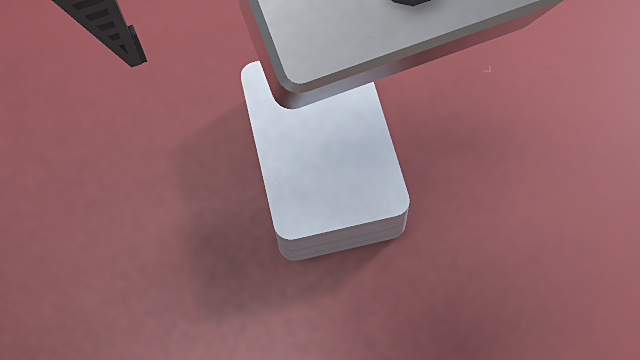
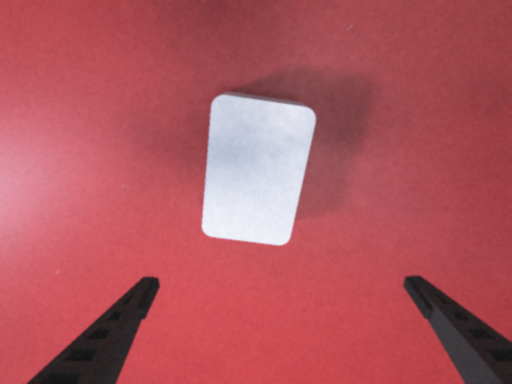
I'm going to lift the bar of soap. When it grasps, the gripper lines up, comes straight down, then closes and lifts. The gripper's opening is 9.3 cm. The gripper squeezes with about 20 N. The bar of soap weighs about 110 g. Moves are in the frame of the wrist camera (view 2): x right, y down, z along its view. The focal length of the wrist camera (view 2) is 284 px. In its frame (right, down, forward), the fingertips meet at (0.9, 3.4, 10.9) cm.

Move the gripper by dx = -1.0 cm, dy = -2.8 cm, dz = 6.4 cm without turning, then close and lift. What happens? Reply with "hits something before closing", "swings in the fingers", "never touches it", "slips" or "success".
never touches it

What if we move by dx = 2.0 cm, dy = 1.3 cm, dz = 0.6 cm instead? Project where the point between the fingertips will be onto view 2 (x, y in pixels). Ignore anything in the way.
(327, 307)

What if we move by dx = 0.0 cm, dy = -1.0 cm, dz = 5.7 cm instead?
(272, 233)
